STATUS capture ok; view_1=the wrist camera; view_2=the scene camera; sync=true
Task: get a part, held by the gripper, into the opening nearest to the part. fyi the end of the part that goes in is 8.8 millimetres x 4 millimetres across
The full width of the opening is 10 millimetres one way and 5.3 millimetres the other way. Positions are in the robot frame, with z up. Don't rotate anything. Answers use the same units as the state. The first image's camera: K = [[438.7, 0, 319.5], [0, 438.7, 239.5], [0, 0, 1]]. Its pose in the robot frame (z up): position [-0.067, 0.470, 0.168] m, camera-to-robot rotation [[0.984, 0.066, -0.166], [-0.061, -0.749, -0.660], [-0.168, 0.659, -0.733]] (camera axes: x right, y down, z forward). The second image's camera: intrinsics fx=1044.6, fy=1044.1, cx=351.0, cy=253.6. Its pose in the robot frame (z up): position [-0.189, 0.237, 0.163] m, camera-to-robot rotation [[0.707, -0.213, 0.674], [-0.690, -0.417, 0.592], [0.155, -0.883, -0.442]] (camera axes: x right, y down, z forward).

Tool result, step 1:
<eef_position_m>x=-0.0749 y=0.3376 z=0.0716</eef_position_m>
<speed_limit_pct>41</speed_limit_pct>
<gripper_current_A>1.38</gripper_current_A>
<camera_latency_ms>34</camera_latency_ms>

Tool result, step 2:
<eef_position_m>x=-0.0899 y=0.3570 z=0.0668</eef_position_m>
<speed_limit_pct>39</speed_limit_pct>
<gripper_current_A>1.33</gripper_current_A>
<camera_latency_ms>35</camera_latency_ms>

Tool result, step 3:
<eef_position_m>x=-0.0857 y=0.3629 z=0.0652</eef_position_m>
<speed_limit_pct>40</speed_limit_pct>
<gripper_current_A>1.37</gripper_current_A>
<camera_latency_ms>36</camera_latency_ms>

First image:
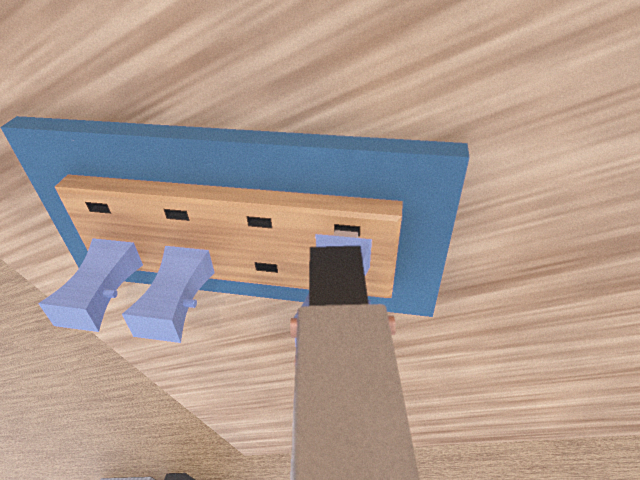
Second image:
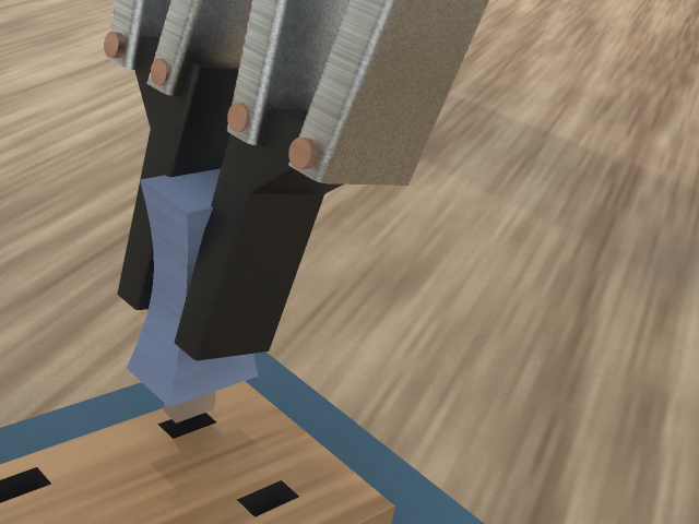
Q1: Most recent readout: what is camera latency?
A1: 36 ms

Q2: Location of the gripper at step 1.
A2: x=-0.0749 y=0.3376 z=0.0716
